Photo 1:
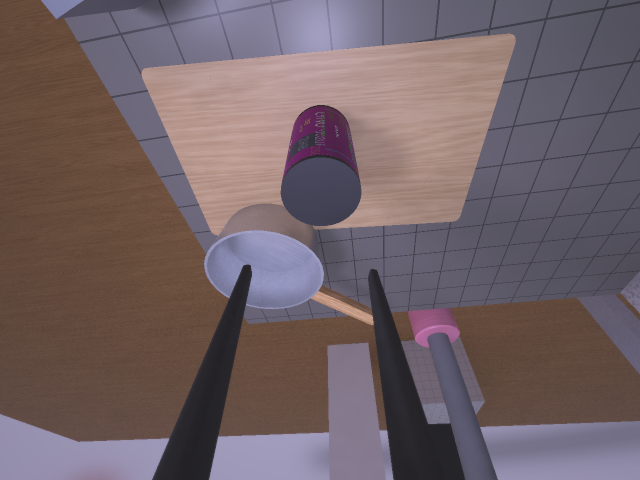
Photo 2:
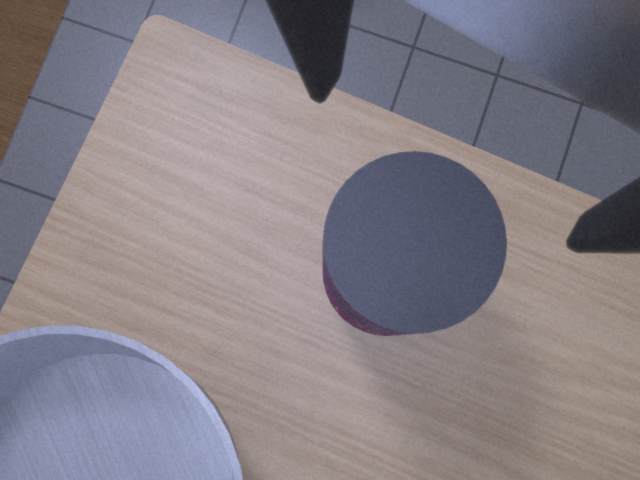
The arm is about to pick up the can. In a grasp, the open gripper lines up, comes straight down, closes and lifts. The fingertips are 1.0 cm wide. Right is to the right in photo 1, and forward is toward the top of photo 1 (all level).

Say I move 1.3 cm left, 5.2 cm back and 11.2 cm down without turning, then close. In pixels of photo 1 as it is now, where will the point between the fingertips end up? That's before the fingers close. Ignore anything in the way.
(301, 220)

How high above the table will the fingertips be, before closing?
9.9 cm

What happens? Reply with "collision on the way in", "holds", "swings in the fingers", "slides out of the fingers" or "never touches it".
never touches it

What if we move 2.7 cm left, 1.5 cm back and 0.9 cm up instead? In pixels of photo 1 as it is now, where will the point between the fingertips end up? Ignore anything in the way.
(264, 300)

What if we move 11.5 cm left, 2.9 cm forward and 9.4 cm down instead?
(160, 150)

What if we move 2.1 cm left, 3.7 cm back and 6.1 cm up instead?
(266, 412)

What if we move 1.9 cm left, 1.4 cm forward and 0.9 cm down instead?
(276, 243)
